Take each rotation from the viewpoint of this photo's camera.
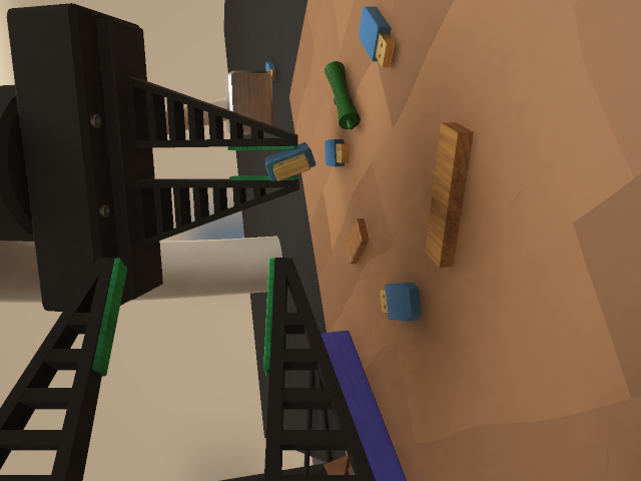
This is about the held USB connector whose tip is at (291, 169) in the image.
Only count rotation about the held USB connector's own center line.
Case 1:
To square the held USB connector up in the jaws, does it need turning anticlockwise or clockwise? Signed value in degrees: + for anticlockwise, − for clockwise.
-19
